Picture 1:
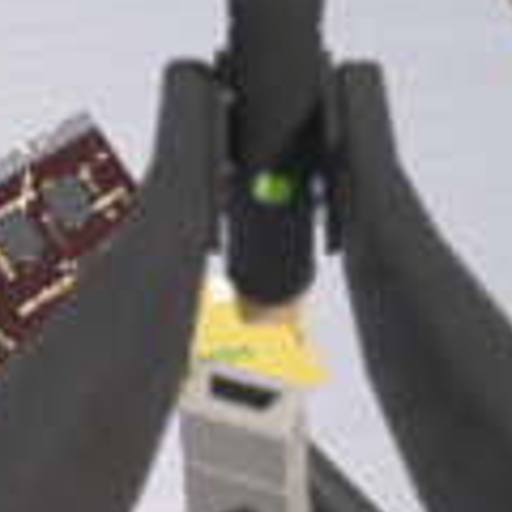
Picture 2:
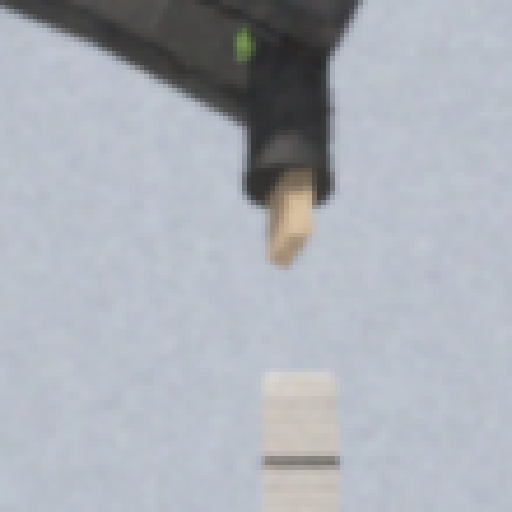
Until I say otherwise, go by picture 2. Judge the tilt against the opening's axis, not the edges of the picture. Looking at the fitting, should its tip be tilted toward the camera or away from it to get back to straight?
toward

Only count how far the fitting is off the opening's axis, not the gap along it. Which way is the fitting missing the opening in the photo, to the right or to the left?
It's missing it to the left.

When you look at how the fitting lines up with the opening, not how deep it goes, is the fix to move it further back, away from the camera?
Yes

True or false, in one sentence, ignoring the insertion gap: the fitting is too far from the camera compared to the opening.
False, it is not too far from the camera.

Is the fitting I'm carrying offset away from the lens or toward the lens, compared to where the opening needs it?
It's offset toward the lens.
